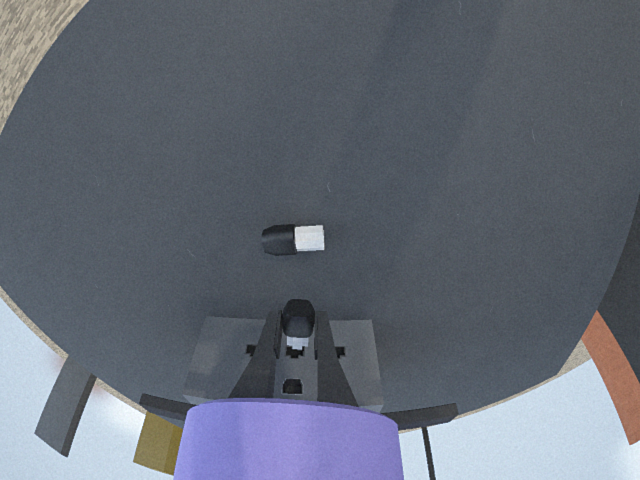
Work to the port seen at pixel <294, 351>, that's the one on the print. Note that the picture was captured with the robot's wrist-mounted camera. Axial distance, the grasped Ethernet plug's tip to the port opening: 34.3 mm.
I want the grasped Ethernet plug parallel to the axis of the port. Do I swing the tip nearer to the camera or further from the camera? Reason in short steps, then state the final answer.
Tip at (297, 340)
30 mm back along its center line: (298, 311)
If it were straight, that would be at (294, 307)
The difference has a component of 4.2 px nearer to the camera
At about 1.57 px/mm, that's 4.2 / 1.57 = 2.7 mm
Its tail end leans asin(2.7 / 30) = 5° that way, so its tip points further from the camera
Answer: nearer
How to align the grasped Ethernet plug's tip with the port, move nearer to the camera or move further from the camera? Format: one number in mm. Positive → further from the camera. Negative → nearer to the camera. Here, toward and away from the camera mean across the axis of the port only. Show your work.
Tip at (297, 340), port at (294, 351)
Gap along the axis ≈ 34.3 mm
Pushed straight in, it lands at (300, 368)
Its miss has a component of 17.8 px nearer to the camera
Scale that way ≈ 1.25 px/mm
Offset = 17.8 / 1.25 = 14.2 mm
Answer: 14.2
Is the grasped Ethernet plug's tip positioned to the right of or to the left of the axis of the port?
right
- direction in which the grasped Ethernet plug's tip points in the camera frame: [-0.08, 0.76, 0.65]
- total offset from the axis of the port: 14.4 mm
